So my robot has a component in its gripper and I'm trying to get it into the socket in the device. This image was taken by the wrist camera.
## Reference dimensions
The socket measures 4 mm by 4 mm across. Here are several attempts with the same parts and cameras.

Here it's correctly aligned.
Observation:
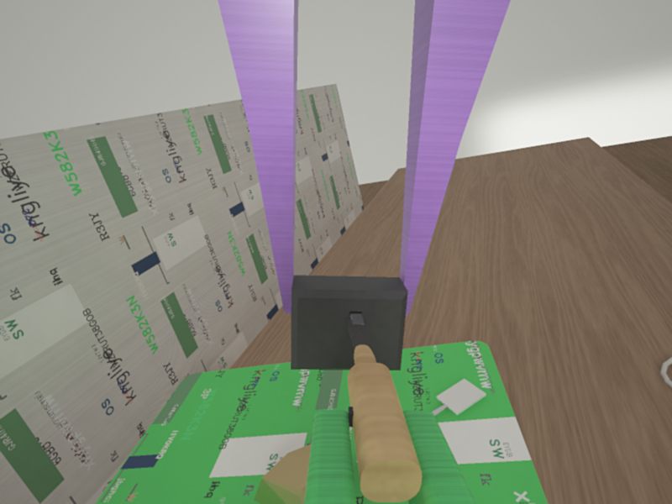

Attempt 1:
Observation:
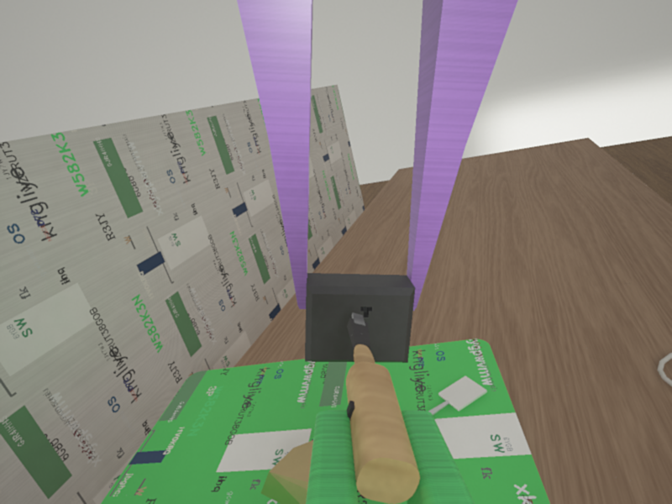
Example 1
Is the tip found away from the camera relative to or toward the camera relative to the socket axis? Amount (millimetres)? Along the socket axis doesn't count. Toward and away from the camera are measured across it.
Toward, 3.0 mm

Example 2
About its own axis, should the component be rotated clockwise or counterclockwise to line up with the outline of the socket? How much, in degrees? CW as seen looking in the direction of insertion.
Counterclockwise, 15 degrees

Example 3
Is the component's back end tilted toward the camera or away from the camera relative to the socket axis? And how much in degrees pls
0 degrees

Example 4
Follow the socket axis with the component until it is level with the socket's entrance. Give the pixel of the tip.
[353, 307]

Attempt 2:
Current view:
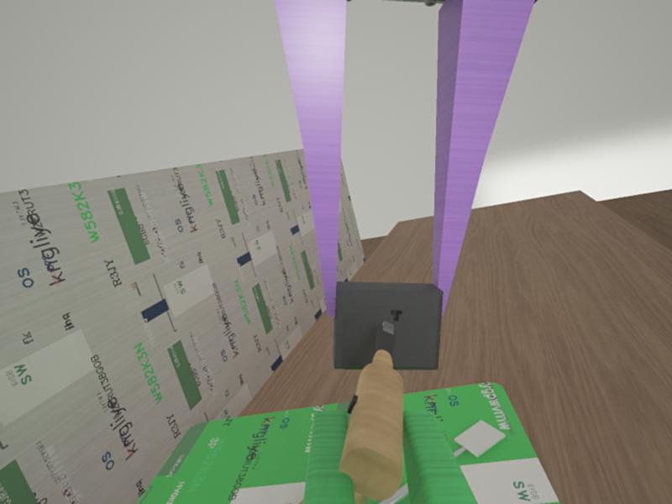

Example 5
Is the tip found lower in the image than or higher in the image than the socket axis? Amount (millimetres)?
Lower, 0.5 mm

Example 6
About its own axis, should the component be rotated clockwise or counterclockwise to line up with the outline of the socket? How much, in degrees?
Counterclockwise, 21 degrees

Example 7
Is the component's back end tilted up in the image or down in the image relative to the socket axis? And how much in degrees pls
Down, 5 degrees

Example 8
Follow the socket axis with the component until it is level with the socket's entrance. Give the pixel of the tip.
[381, 317]

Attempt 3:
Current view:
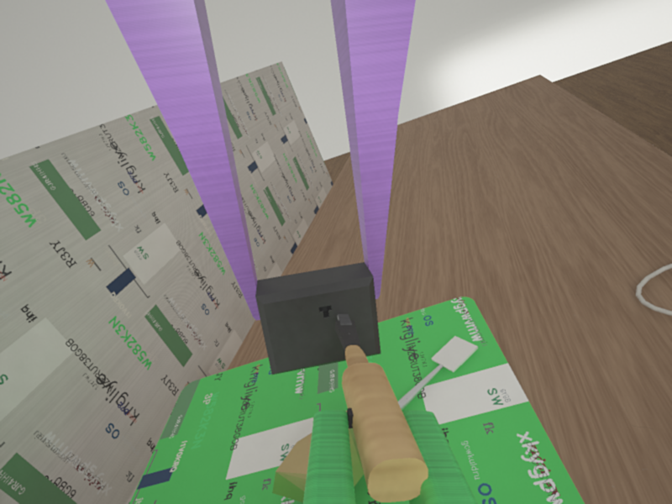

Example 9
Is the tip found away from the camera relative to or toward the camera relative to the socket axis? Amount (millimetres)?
Away, 3.8 mm

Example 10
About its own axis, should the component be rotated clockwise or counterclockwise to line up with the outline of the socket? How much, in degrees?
Counterclockwise, 9 degrees

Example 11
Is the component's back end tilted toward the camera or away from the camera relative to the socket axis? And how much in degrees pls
Toward, 3 degrees

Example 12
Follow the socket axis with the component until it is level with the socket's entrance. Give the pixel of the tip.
[342, 317]
